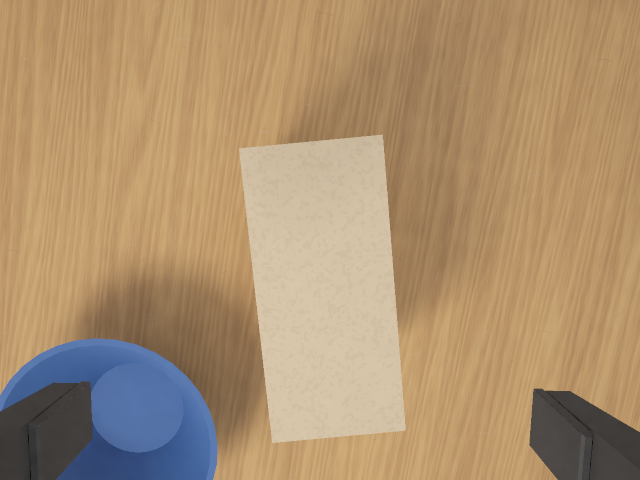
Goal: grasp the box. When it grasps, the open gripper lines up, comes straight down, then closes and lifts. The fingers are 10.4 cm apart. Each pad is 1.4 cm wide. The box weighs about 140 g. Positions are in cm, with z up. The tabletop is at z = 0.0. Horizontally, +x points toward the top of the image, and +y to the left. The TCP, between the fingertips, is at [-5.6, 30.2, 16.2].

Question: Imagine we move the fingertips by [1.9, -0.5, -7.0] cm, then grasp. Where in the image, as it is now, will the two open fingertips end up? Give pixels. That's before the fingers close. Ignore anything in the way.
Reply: [189, 273] and [462, 278]

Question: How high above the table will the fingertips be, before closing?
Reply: 9.2 cm

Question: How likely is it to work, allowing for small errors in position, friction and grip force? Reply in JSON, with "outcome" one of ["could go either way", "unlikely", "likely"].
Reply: {"outcome": "could go either way"}

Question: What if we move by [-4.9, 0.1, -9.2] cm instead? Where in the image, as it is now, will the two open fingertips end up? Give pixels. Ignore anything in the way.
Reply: [196, 415] and [428, 418]
